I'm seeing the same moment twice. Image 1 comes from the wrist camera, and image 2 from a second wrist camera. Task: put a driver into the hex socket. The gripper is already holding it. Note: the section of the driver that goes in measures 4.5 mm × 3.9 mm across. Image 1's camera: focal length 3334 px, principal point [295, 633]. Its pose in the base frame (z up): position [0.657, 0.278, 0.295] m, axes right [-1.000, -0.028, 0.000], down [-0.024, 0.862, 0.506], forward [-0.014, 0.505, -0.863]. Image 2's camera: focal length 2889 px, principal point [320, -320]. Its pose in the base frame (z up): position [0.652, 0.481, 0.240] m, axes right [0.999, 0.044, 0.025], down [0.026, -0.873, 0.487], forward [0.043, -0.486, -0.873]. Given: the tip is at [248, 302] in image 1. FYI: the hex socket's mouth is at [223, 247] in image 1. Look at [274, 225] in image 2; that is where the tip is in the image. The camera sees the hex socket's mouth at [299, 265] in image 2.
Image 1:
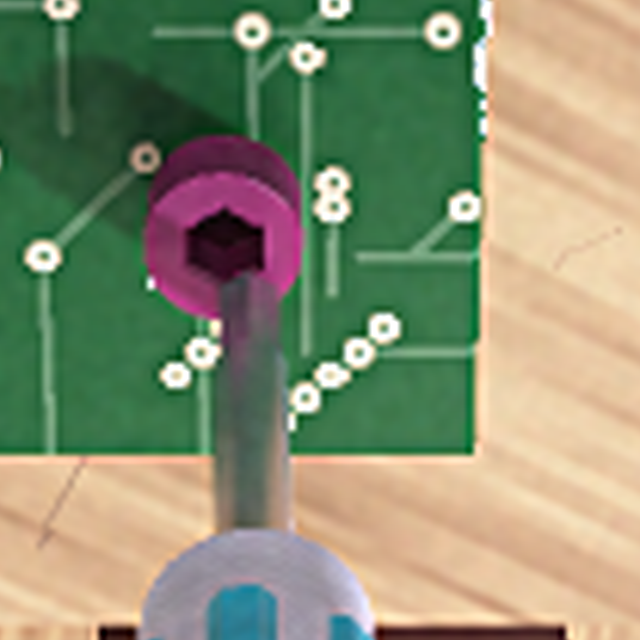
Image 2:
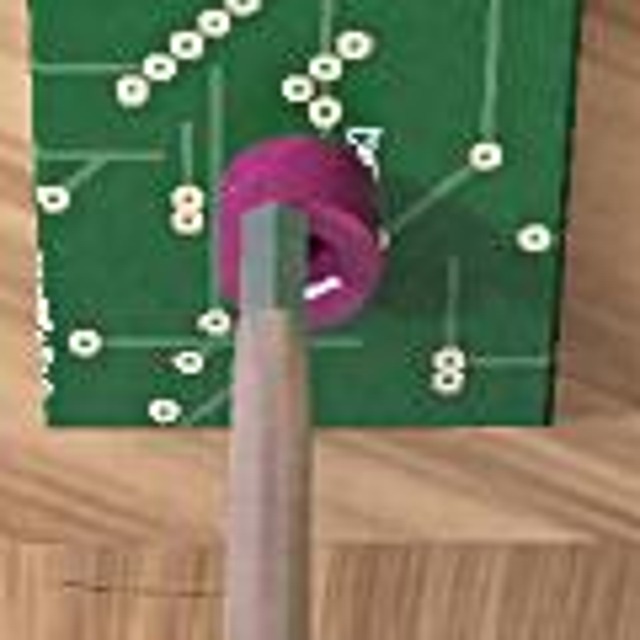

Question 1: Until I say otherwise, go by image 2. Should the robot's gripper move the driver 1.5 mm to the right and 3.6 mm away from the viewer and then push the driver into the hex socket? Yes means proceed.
Yes. It's already straight, so go ahead.
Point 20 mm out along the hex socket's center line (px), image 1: [216, 388]
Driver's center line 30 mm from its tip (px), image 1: [253, 528]
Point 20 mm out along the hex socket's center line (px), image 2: [306, 505]
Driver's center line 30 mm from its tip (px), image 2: [268, 604]
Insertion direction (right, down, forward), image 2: [-0.02, -0.49, 0.87]
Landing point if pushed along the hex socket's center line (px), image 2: [274, 220]
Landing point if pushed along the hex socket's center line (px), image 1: [248, 299]
